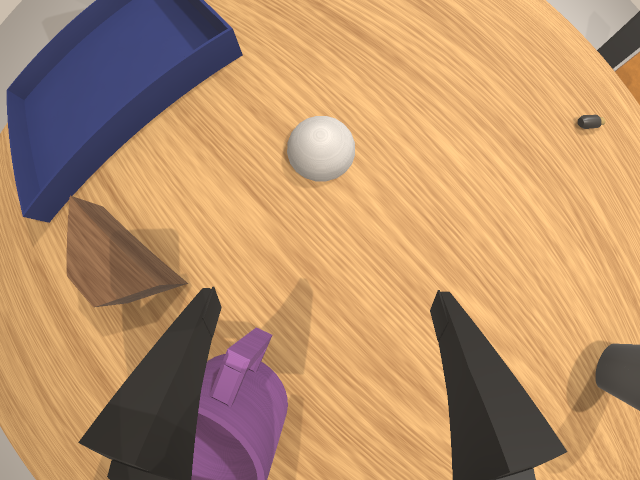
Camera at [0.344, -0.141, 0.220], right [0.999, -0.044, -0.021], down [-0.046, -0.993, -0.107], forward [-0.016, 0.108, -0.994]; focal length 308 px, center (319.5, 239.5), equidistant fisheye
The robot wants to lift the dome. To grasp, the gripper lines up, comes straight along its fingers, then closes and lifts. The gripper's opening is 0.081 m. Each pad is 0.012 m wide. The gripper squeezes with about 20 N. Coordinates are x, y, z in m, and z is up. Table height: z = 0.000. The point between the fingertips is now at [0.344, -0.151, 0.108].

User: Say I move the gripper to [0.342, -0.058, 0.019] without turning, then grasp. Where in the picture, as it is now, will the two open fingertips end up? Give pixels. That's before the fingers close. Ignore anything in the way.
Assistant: [260, 152] and [375, 152]

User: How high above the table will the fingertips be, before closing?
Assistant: 0.019 m

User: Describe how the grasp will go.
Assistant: It slips out as the fingers close.
